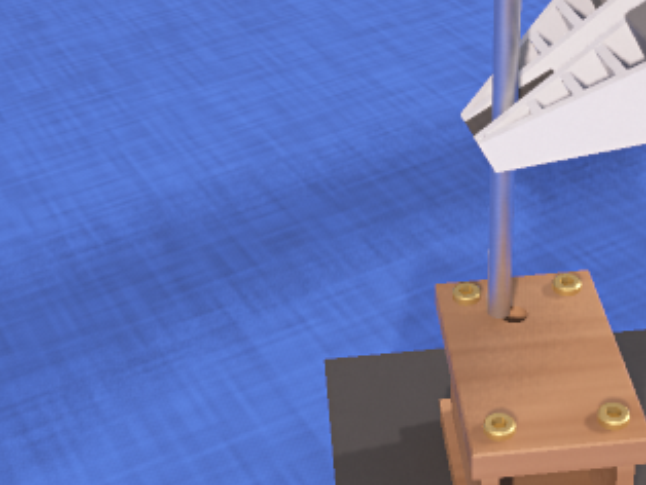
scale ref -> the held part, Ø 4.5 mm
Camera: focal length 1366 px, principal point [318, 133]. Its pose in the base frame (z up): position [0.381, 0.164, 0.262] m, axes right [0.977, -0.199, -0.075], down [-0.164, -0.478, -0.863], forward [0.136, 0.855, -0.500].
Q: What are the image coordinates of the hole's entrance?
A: [513, 314]
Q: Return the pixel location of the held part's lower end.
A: [498, 311]
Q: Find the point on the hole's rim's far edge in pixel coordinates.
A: [513, 306]
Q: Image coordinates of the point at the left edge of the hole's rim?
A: [500, 314]
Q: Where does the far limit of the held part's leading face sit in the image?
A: [498, 303]
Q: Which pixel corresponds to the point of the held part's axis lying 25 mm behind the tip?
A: [501, 200]
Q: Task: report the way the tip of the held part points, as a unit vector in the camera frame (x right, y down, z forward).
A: [0.04, 0.86, 0.50]
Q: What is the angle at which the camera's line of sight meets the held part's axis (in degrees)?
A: 52
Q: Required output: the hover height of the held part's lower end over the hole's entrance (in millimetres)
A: 1.3
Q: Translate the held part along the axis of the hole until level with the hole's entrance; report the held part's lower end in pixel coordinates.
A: [498, 316]
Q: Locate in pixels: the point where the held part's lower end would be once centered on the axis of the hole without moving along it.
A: [513, 308]
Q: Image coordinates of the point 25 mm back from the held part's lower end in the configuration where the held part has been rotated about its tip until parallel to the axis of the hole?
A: [497, 200]
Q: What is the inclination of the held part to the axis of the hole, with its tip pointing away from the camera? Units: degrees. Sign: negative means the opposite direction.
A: 0
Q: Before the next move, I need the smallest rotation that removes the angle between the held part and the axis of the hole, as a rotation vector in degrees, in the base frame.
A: [-1, -2, 0]
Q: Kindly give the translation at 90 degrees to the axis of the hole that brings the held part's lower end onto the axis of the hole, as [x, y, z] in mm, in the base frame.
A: [2.9, -0.2, 0.0]
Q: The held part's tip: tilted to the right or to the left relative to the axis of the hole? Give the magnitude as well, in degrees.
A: 2° left
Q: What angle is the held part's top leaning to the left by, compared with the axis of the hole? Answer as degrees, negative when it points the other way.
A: -2
